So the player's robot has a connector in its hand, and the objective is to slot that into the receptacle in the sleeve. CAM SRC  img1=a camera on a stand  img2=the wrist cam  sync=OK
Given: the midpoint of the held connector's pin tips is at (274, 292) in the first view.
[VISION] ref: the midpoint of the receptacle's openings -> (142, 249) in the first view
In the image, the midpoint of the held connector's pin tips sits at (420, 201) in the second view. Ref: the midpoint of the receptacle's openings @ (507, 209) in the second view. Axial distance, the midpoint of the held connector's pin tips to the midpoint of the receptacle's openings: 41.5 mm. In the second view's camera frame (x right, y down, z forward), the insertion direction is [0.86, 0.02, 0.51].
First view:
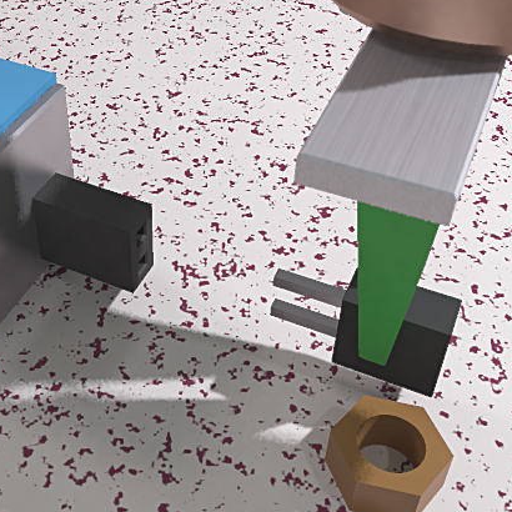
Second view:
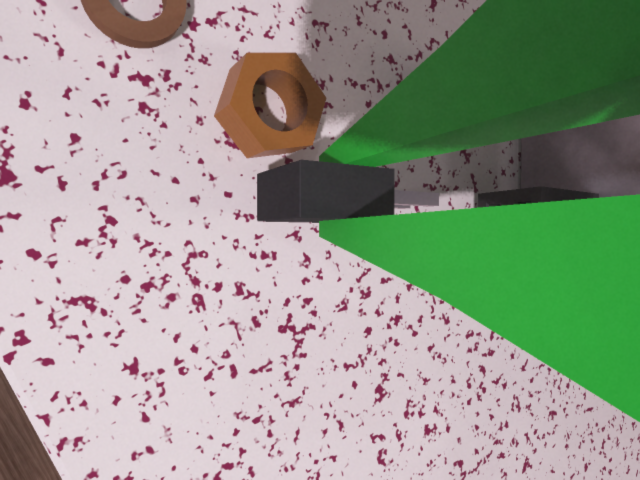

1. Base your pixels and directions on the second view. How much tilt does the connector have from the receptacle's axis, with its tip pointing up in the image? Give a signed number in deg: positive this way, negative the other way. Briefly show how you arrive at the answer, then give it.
Tip at (420, 201)
30 mm back along its center line: (334, 196)
If it were straight, that would be at (334, 194)
The difference has a component of 2.5 px down in the image
At about 3.8 px/mm, that's 2.5 / 3.8 = 0.7 mm
Its tail end leans asin(0.7 / 30) = 1° that way, so its tip points up in the image
Answer: 1
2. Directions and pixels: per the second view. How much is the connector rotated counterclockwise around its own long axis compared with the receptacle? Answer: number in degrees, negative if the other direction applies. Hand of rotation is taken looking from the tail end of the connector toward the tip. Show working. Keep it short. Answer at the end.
Across its tip, its midline runs from (420, 195) to (420, 207)
Matched to the receptacle, that would run from (419, 195) to (420, 207)
So it's rolled about 0°
Answer: 0
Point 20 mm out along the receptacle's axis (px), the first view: (203, 270)
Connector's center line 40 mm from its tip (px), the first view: (420, 340)
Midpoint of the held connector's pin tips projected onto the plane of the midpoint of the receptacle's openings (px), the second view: (511, 209)
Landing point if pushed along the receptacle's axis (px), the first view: (142, 245)
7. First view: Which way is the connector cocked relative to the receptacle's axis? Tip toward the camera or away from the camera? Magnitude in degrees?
Toward, 1°
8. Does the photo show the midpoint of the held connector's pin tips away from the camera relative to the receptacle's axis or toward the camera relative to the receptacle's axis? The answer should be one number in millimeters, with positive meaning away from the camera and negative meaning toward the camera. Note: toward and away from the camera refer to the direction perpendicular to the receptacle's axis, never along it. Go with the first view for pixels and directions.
-1.2
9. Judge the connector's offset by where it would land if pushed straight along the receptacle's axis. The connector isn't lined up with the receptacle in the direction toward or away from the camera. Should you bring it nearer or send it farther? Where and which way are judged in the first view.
Farther
